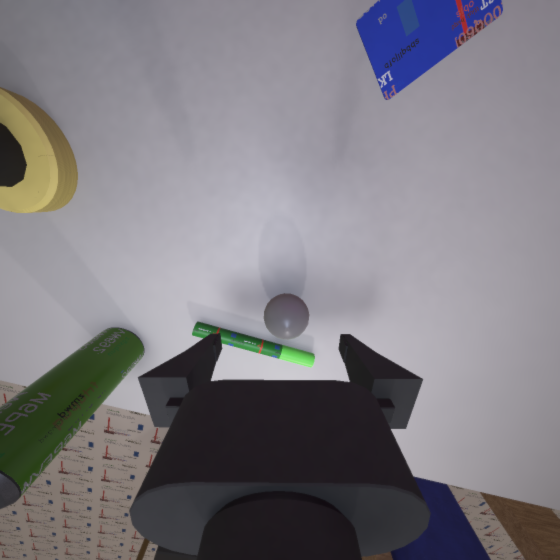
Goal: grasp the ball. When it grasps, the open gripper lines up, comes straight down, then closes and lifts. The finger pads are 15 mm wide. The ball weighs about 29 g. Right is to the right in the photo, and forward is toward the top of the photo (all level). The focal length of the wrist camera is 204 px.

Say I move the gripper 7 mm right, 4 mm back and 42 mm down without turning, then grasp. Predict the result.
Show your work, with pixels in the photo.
Open fingertips: (240, 316) and (334, 316)
Their height above the table: 23 mm
Way in: clear.
The fingers overlap it by 22 mm from their tips.
Width at the pads: 44 mm
Once gripped, the pads press on it head-on.
Weight: about 29 g
Center of mass: (286, 316), 0 mm horizontally from the middle of where it's gripped
The pads can hold that.
Answer: It's held firmly, and lifts cleanly.
